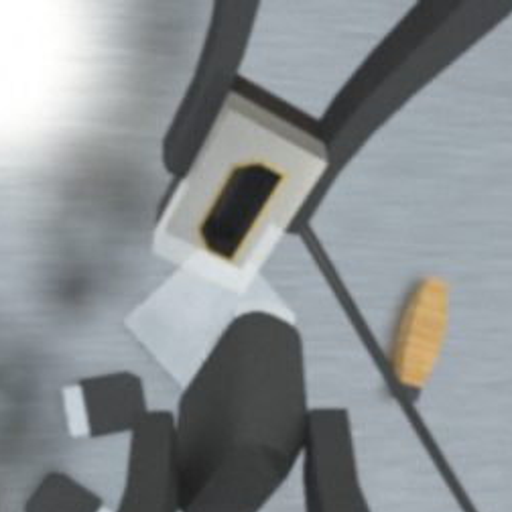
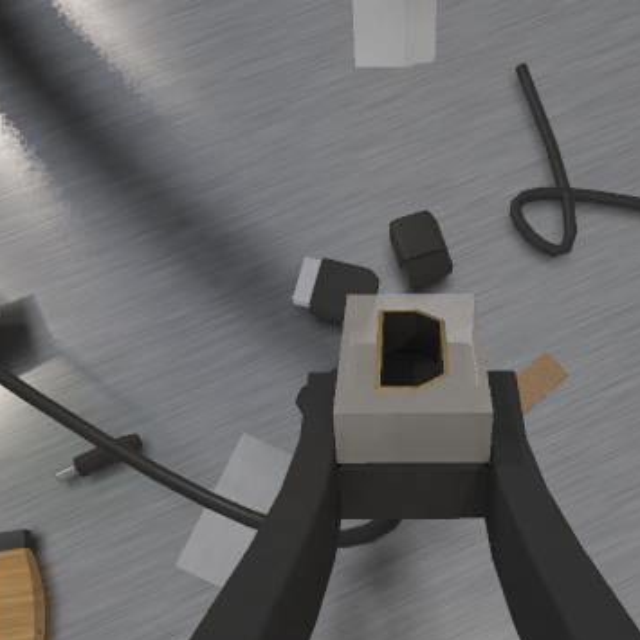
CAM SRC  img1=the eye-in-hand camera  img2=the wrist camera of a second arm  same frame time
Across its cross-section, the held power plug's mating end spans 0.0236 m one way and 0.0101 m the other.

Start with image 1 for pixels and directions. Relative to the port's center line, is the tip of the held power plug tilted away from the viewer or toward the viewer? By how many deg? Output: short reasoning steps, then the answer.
If it were straight, the held power plug would be seen about 36° from end-on
It's seen about 36° from end-on
Its tail end leans 36 - 36 = 0°
=> 0 degrees

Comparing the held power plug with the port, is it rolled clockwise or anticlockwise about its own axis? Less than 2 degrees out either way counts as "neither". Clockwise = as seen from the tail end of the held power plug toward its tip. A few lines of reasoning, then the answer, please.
Across its tip, its midline runs from [215, 335] to [260, 356]
Matched to the port, that would run from [215, 335] to [260, 356]
So it's rolled about 0°
=> neither

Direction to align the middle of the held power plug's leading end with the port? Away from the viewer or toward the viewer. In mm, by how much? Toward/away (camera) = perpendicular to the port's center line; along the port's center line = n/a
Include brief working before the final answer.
Image 1: tip at [238, 345], port at [236, 209]
Image 2: tip at [396, 48], port at [411, 346]
Let g be the gap along the axis, d the offset away from image 1's camera, and s the offset to the right in image 1
s ≈ 0.0 mm
In image 1 it looks 24.9 mm out along the axis: 0.47 g + 0.89 d = 24.9
In image 2 it looks 40.7 mm out along the axis: 0.85 g + 0.46 d - 0.27 s = 40.7
Solving: g = 45.8 mm, d = 3.8 mm
=> toward, 3.8 mm

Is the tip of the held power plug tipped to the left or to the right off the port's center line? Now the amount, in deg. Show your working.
Tip at [238, 345]
30 mm back along its center line: [237, 453]
If it were straight, that would be at [239, 453]
The difference has a component of 1.9 px to the left
At about 5.96 px/mm, that's 1.9 / 5.96 = 0.3 mm
Its tail end leans asin(0.3 / 30) = 1° that way, so its tip points to the right
=> right, 1 degree

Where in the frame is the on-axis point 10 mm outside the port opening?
[236, 232]

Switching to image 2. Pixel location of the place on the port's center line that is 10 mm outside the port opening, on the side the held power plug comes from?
[411, 294]

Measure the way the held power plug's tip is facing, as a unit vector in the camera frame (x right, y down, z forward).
[0.00, 0.79, 0.61]

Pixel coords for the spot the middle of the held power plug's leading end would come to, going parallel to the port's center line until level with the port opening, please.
[399, 336]

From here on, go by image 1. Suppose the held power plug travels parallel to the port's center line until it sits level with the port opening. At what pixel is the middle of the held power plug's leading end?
[236, 226]
